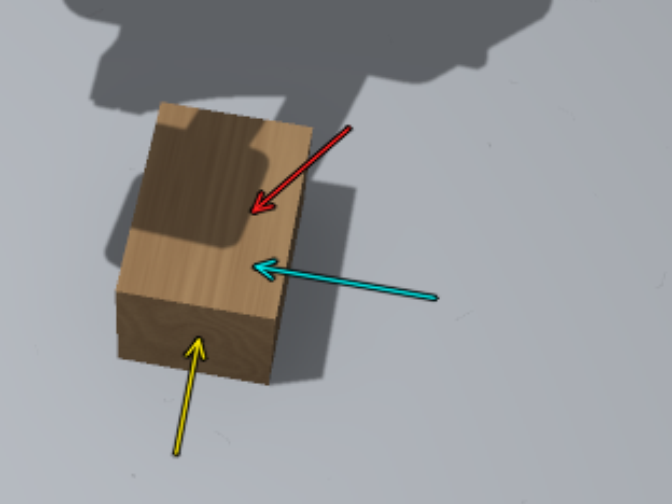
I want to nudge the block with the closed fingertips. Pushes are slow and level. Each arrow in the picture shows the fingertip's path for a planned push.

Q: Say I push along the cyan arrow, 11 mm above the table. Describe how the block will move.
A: It slides along with almost no turn.
